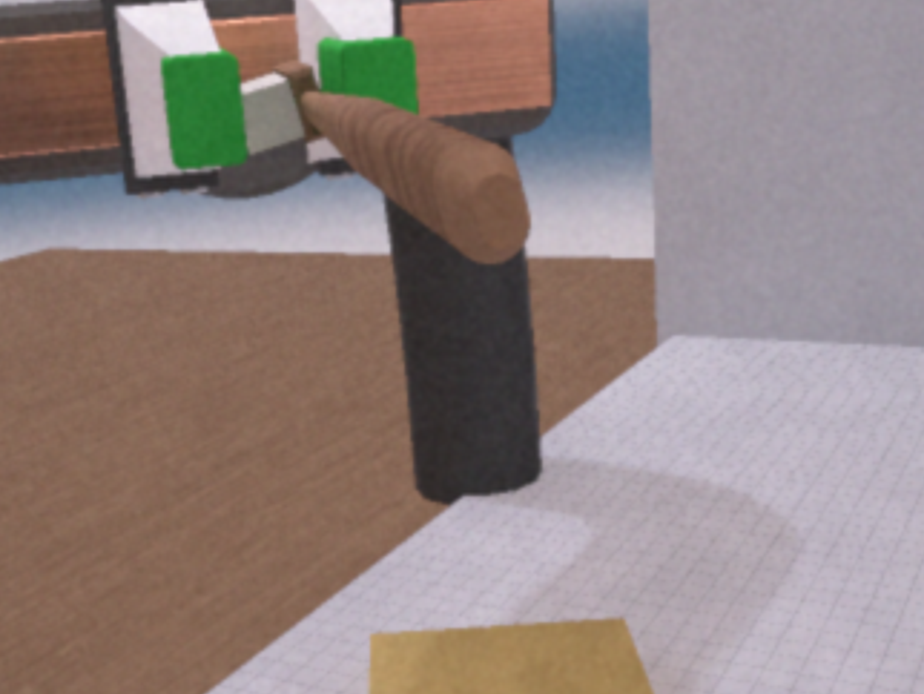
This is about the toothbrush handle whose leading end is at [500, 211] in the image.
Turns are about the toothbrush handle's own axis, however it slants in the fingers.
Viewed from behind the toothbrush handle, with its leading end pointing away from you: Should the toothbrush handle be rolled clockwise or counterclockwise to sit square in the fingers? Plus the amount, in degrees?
Counterclockwise, 12.6°
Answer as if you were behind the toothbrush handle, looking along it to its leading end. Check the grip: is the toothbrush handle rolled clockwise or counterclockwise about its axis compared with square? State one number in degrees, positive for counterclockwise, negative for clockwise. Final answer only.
-12.6
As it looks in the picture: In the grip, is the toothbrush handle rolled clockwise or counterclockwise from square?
Counterclockwise
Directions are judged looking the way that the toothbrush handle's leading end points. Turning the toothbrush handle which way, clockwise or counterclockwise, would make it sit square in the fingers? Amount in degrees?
Counterclockwise, 12.6°
